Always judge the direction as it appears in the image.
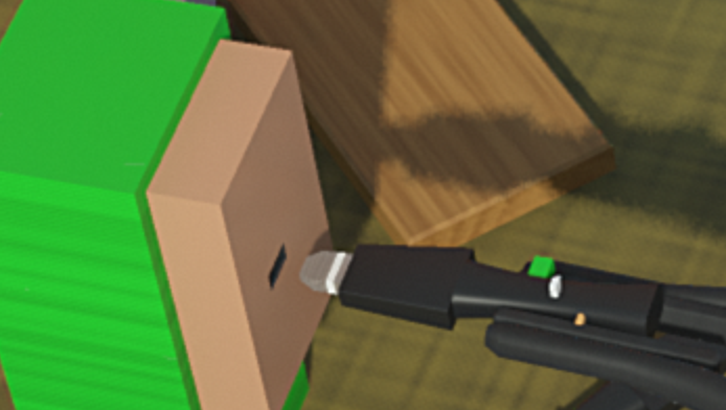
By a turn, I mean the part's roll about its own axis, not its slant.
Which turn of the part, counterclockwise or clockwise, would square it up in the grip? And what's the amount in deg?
Clockwise, 16.3°
